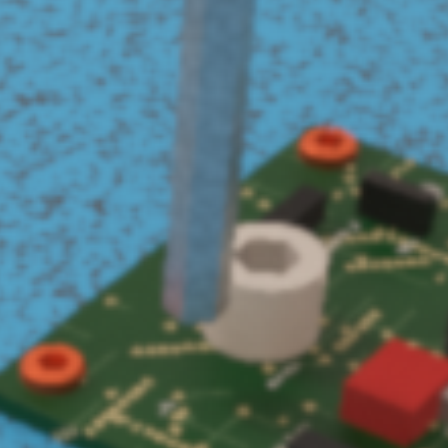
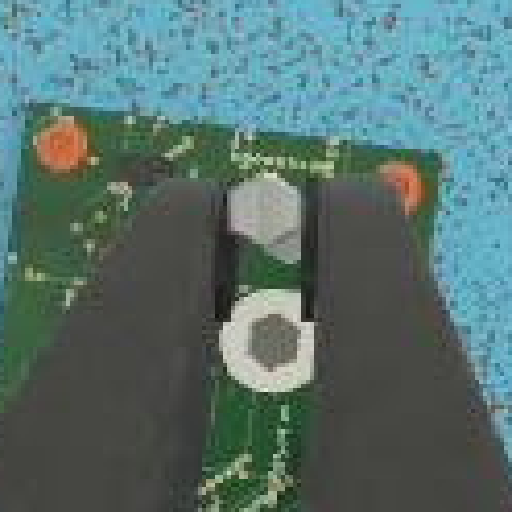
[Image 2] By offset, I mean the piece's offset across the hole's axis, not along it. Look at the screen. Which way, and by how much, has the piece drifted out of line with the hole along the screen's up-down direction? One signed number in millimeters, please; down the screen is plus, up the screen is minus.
-13 mm
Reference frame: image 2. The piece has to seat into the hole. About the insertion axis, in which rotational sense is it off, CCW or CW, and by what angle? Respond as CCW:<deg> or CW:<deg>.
CCW:8
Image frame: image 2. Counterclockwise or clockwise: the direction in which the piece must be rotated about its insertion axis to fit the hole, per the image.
clockwise
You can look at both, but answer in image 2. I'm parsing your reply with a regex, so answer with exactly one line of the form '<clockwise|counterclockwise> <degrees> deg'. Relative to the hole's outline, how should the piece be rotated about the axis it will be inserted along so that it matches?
clockwise 8 deg
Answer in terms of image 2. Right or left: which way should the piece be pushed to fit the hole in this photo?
It should be pushed to the left.
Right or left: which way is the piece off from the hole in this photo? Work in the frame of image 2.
It's off to the right.
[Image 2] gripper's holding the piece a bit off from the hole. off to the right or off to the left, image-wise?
to the right
